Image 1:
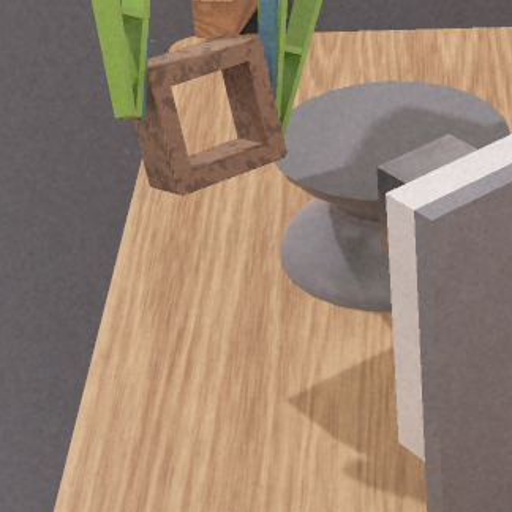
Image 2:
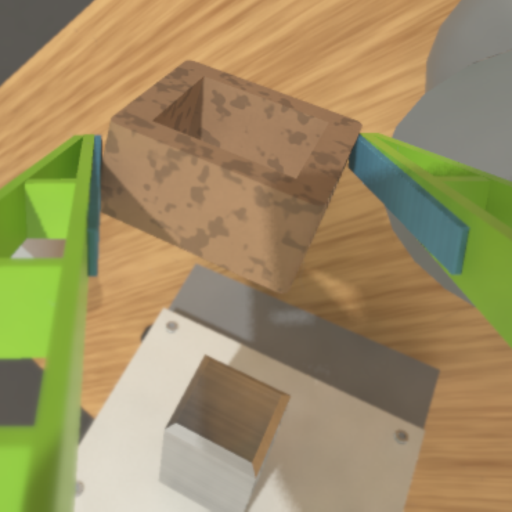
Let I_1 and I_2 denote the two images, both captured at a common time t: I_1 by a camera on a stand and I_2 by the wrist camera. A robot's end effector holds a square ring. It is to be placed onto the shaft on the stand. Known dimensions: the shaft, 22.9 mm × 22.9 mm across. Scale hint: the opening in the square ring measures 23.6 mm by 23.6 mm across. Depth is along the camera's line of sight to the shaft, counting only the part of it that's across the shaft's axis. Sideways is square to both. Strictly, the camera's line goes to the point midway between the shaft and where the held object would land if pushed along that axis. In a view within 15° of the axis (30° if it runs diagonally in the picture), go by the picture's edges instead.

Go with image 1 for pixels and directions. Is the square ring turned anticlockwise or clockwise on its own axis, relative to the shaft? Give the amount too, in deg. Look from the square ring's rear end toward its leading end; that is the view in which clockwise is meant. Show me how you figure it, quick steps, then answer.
Across its leading end, its midline runs from (205, 54) to (235, 176)
Matched to the shaft, that would run from (204, 54) to (236, 176)
So it's rolled about 2° anticlockwise
So: anticlockwise, 2 degrees
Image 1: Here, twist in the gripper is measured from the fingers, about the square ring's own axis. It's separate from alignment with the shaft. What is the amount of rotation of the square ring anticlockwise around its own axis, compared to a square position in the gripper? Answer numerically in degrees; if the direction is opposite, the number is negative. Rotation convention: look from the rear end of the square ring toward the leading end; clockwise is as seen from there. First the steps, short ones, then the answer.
Across its leading end, its midline runs from (205, 54) to (235, 176)
Square in the fingers, that would run from (232, 52) to (208, 179)
So it's rolled about 27° clockwise
So: -27
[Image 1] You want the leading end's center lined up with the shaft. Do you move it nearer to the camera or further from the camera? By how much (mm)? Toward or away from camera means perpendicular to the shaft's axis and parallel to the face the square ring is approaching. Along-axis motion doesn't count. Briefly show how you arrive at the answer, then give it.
Image 1: leading end at (220, 116), shaft at (409, 187)
Image 2: leading end at (218, 203), shaft at (229, 408)
Let g be the gap along the axis, d the offset away from image 1's camera, and s the offset downward in image 1
s ≈ 9.1 mm
In image 1 it looks 52.8 mm out along the axis: 0.75 g - 0.67 d + 0.01 s = 52.8
In image 2 it looks 32.9 mm out along the axis: 0.45 g + 0.5 d + 0.73 s = 32.9
Solving: g = 65.0 mm, d = -6.0 mm
So: further, 6.0 mm
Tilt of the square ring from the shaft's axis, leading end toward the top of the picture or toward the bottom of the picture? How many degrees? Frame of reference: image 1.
up, 10 degrees
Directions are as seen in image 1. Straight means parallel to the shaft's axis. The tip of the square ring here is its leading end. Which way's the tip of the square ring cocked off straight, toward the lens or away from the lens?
Toward
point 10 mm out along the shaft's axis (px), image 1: (383, 172)
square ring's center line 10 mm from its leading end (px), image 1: (202, 112)
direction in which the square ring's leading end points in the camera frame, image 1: [0.61, 0.11, -0.78]
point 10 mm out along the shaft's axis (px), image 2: (234, 388)
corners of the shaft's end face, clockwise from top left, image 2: (209, 359), (281, 394), (251, 463), (176, 423)
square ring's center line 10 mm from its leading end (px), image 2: (233, 155)
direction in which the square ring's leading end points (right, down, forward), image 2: [-0.18, 0.83, 0.53]
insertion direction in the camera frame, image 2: [0.01, 0.69, 0.72]
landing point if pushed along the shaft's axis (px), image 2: (191, 381)
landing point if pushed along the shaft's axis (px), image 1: (375, 210)
